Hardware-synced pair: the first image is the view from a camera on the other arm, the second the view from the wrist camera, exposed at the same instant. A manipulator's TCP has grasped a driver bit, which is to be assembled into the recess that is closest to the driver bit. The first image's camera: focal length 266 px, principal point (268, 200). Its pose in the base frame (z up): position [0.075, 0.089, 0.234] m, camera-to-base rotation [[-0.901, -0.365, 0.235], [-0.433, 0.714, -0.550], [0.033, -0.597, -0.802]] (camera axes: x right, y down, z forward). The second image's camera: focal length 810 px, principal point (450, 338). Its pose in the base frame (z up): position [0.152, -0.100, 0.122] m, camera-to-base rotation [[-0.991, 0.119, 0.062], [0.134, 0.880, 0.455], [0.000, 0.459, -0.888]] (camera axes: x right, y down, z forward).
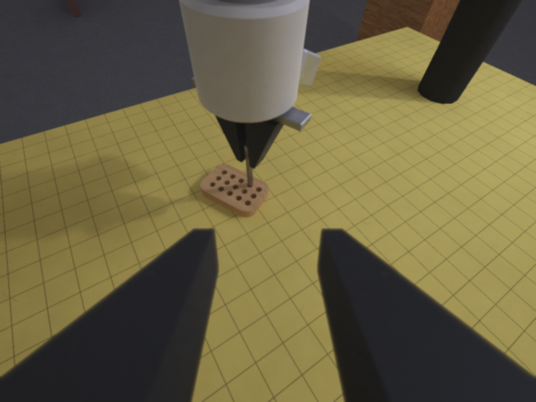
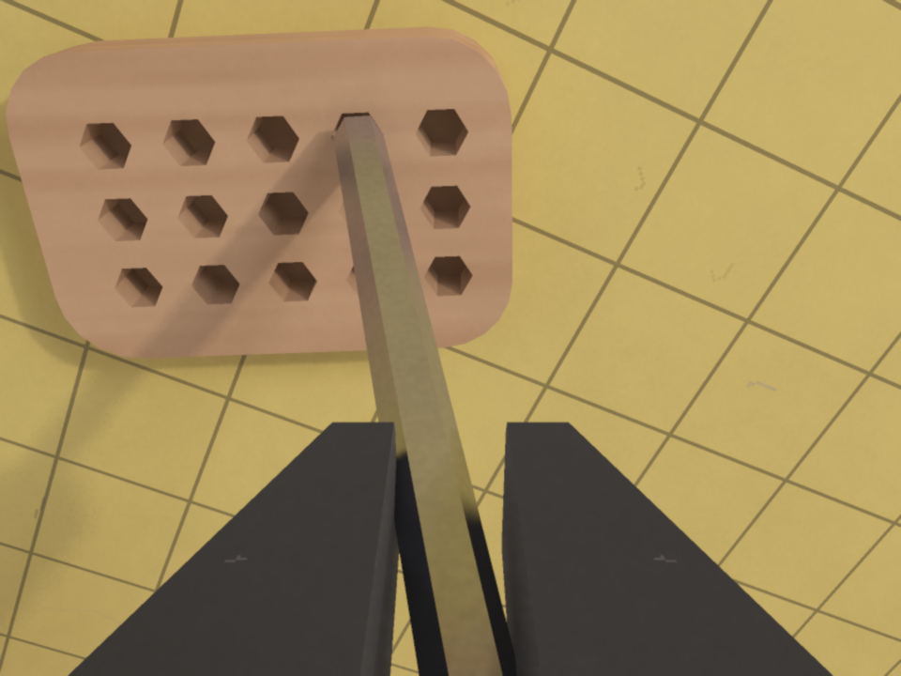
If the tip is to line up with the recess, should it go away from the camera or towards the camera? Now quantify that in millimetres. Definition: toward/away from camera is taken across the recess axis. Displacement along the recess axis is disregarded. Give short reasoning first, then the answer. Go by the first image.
The first image: tip at (250, 183), recess at (249, 185)
The second image: tip at (358, 135), recess at (357, 136)
Let g be the gap along the axis, d the offset away from the first image's camera, and s the offset to the right in the first image
s ≈ 0.8 mm
In the first image it looks 1.8 mm out along the axis: 0.64 g + 0.77 d = 1.8
In the second image it looks 0.0 mm across the axis (right is positive): -0.89 d + 0.46 s = 0.0
Solving: g = 2.3 mm, d = 0.4 mm
Final answer: 0.4 mm towards
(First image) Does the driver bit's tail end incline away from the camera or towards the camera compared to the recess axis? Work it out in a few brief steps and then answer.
Tip at (250, 183)
30 mm back along its center line: (249, 172)
If it were straight, that would be at (249, 163)
The difference has a component of 7.0 px towards the camera
At about 0.74 px/mm, that's 7.0 / 0.74 = 9.5 mm
Its tail end leans asin(9.5 / 30) = 18° that way, so its tip points away from the camera
Final answer: Towards
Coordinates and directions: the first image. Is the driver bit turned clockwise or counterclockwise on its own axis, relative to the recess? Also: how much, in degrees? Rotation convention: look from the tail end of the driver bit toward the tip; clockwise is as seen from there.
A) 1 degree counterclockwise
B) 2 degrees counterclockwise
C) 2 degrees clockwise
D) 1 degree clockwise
C
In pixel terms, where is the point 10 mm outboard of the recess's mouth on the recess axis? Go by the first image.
(249, 179)
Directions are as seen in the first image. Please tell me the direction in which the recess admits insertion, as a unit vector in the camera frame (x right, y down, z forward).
[-0.03, 0.60, 0.80]
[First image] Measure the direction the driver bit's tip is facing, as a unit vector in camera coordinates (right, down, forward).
[-0.04, 0.31, 0.95]
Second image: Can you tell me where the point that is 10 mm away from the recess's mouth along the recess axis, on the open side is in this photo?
(349, 155)
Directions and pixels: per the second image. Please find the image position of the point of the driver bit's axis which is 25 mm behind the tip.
(380, 244)
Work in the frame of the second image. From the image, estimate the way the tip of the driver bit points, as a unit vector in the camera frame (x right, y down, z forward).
[-0.18, -0.67, 0.72]
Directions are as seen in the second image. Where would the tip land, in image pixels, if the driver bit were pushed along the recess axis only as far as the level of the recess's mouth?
(359, 130)
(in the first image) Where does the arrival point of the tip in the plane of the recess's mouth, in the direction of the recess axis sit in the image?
(250, 184)
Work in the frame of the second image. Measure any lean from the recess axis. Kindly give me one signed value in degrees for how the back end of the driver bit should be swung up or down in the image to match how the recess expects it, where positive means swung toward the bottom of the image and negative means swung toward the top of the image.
-15°
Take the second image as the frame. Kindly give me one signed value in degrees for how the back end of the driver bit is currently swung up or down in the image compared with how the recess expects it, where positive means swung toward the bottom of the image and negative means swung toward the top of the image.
+15°
